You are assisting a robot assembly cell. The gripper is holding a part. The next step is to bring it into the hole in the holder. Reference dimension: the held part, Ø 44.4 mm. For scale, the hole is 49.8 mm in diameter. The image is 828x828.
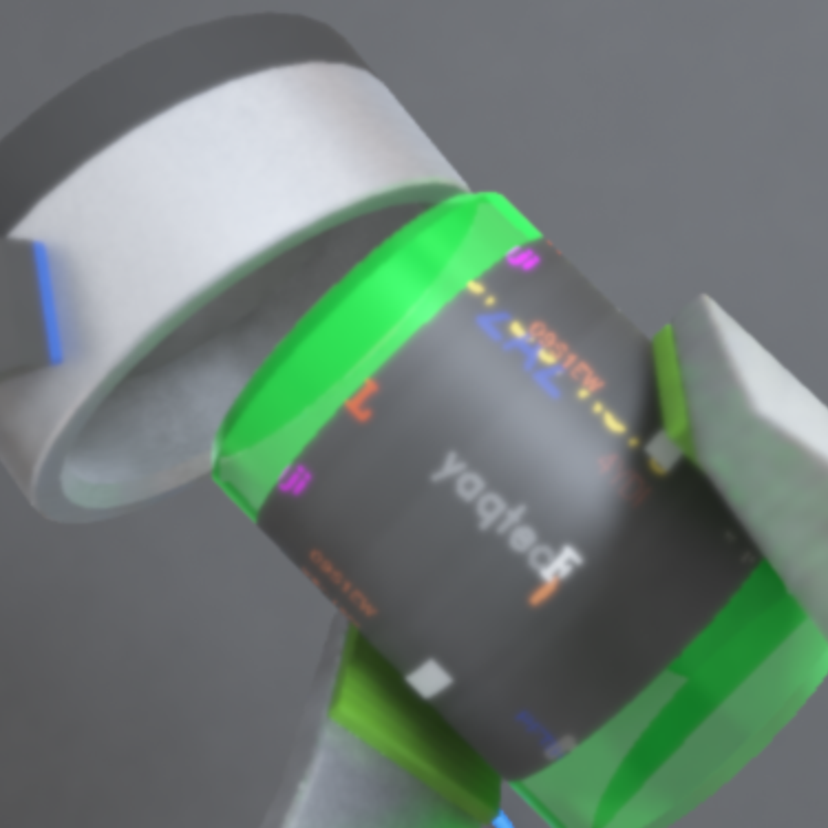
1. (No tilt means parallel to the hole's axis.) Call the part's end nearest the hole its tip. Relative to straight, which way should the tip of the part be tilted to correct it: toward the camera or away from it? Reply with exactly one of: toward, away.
away
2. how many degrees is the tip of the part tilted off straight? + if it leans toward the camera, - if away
+5.0°
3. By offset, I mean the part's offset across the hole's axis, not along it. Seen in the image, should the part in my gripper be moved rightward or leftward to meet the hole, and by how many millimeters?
Leftward, 9.3 mm
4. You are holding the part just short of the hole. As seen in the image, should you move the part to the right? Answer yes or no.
No
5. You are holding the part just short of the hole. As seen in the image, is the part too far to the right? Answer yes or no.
Yes
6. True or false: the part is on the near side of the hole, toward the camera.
True
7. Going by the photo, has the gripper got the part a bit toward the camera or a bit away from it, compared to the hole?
A bit toward the camera, 4.8 mm.
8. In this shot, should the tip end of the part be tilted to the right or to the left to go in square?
It should be tilted to the right.
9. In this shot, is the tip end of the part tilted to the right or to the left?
It's tilted to the left.
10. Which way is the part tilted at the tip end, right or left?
Left
